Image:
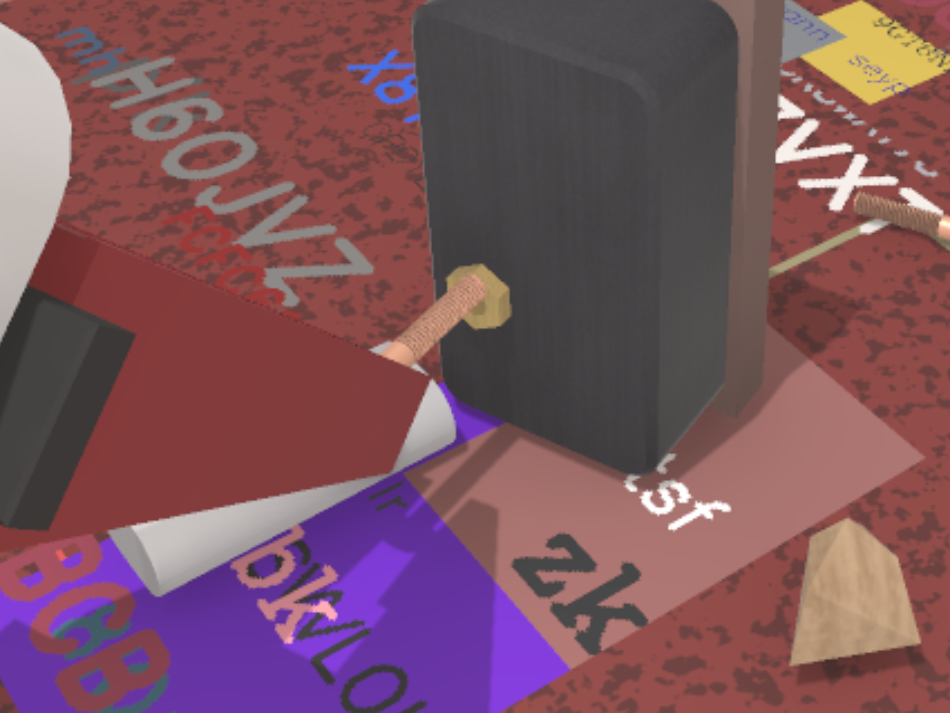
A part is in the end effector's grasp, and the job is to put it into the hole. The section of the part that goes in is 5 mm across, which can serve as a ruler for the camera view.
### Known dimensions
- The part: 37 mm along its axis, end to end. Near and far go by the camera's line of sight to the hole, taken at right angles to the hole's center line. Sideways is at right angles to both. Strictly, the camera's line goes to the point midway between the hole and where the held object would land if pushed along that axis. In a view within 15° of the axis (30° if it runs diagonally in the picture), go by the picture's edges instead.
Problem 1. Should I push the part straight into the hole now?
Not yet. Swing the part's rear end 2.4 degrees toward the camera, pivoting on its tip. Shift the part 1.7 mm down in the image and 4.0 mm away from the camera. Then guide it straight in.
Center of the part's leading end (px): [475, 285]
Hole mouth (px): [473, 302]
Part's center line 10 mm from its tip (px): [437, 320]
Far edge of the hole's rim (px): [465, 308]
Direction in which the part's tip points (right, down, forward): [0.48, -0.52, 0.70]
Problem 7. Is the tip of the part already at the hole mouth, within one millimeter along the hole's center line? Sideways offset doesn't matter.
Yes
